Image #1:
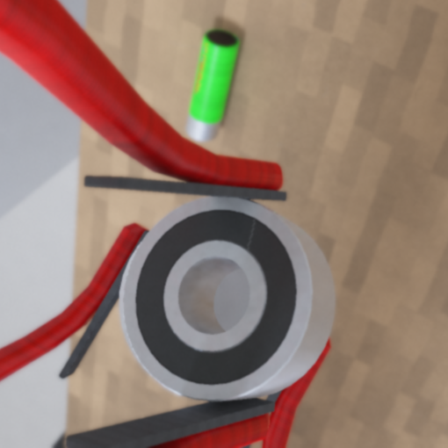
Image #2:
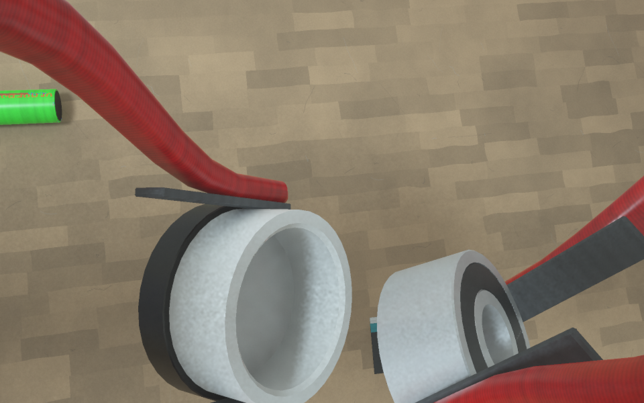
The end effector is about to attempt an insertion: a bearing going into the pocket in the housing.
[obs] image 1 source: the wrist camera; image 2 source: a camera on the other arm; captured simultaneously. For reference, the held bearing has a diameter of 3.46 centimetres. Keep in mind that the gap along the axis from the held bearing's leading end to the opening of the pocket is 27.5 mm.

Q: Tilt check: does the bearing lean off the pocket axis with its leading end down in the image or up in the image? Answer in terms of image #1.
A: down
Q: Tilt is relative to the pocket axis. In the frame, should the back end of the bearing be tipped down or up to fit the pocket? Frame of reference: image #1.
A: down
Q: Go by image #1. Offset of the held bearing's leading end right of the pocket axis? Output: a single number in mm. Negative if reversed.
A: +9.2
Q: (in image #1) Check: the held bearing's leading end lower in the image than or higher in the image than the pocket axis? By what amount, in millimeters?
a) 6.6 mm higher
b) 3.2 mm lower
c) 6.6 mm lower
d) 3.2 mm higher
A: d
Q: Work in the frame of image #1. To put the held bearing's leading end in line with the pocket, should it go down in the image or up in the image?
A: down
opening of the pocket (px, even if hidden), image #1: [215, 302]
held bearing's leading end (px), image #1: [246, 302]
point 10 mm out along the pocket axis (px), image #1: [209, 308]
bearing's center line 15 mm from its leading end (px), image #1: [214, 295]
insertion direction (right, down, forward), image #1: [0.01, 0.05, 1.00]
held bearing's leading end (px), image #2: [425, 354]
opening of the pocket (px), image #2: [296, 308]
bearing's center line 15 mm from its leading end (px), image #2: [496, 339]
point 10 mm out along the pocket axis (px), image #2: [334, 313]
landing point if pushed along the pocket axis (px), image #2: [315, 334]
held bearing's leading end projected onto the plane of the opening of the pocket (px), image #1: [256, 288]
